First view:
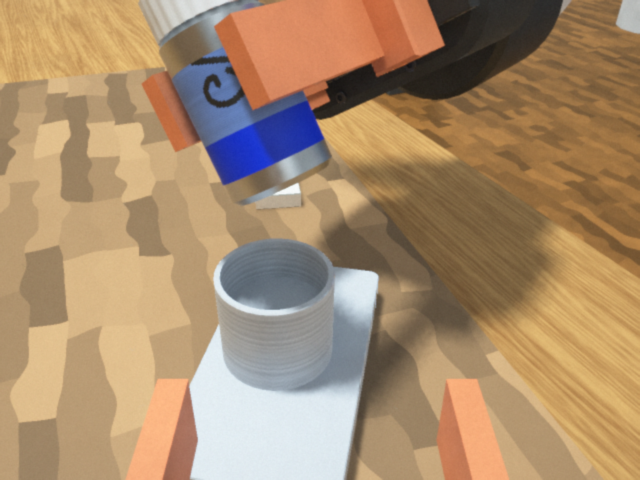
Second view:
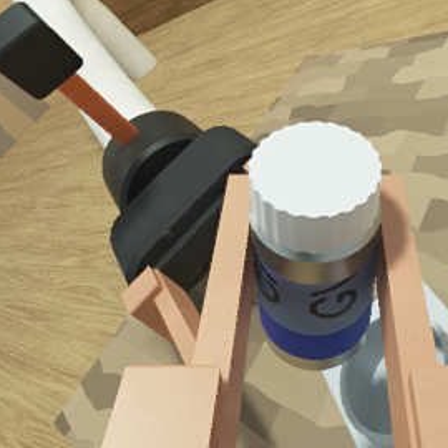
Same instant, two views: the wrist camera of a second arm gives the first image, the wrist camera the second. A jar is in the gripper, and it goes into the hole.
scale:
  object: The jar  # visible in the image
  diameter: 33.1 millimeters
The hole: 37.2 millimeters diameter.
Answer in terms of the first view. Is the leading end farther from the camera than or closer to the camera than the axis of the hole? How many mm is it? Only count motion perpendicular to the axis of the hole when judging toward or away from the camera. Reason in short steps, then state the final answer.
The first view: leading end at [284, 184], hole at [274, 272]
The second view: leading end at [315, 316], hole at [391, 367]
Let g be the gap along the axis, d the offset away from the first view's camera, and s the offset to the right in the first view
s ≈ 4.2 mm
In the first view it looks 26.3 mm out along the axis: 0.78 g + 0.63 d - 0.01 s = 26.3
In the second view it looks 25.2 mm out along the axis: 0.61 g - 0.79 d - 0.04 s = 25.2
Solving: g = 36.8 mm, d = -3.7 mm
Answer: Closer, 3.7 mm
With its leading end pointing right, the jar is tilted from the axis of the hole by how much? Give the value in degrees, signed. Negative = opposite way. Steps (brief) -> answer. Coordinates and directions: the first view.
Leading end at [284, 184]
50 mm back along its center line: [210, 25]
If it were straight, that would be at [279, 11]
The difference has a component of 73.8 px left
At about 3.76 px/mm, that's 73.8 / 3.76 = 19.6 mm
Its tail end leans asin(19.6 / 50) = 23° that way, so its leading end points right
Answer: 23
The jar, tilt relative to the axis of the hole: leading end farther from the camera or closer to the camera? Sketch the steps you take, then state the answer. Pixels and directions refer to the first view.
If it were straight, the jar would be seen about 60° from end-on
It's seen about 85° from end-on
Its tail end leans 85 - 60 = 25° farther from the camera, so its leading end points closer to the camera
Answer: Closer
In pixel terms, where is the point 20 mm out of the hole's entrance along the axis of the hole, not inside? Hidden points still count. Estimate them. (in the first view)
[272, 224]
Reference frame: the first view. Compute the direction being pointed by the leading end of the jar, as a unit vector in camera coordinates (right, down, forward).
[0.41, 0.89, 0.18]
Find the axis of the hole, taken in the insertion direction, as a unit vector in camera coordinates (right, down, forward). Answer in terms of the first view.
[-0.01, 0.81, 0.58]
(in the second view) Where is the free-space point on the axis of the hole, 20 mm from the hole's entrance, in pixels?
[360, 337]
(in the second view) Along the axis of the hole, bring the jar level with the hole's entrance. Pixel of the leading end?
[377, 373]
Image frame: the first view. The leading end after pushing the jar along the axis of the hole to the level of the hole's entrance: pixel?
[287, 279]
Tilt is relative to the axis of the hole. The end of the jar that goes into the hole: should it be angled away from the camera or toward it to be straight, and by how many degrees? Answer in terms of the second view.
Toward the camera, 25°
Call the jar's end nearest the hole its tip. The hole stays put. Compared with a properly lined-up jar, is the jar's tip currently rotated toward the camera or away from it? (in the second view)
The tip is rotated 25° away from the camera.
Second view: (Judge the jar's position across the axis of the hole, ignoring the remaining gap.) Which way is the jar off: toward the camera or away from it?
Away from the camera, 3.5 mm.
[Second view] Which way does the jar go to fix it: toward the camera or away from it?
Toward the camera, 3.5 mm.
